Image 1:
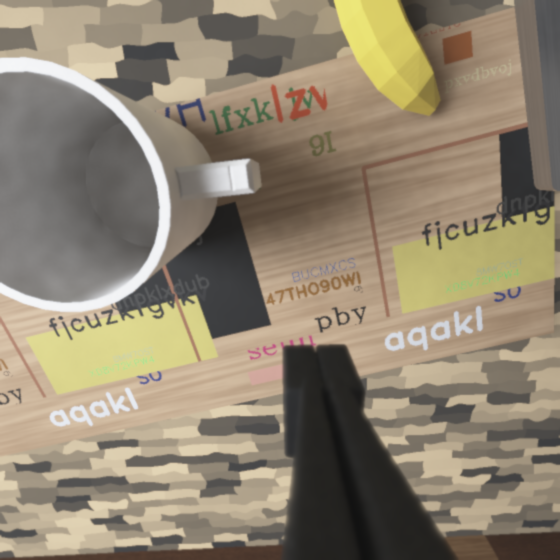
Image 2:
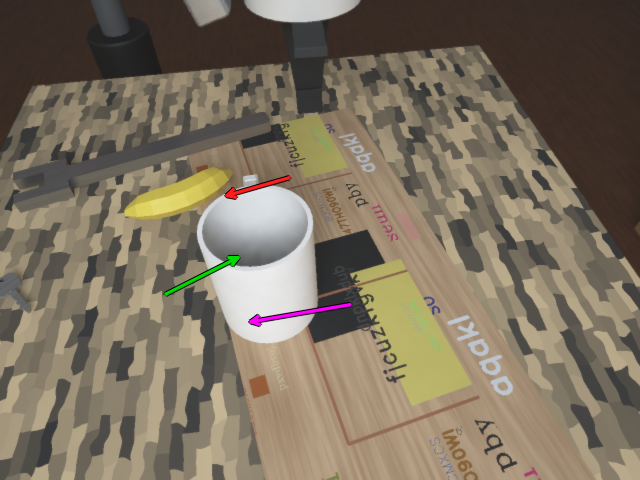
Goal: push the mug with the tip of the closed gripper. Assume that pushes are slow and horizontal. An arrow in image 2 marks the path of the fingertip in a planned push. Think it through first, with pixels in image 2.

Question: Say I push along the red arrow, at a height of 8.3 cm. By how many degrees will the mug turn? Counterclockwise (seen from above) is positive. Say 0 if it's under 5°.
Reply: Center of mass: (263, 265)
Path: (289, 177) to (226, 195)
Looking along the push, its line passes 4.6 cm right of the center of mass.
Pushing on the right turns it counterclockwise.
Answer: 33
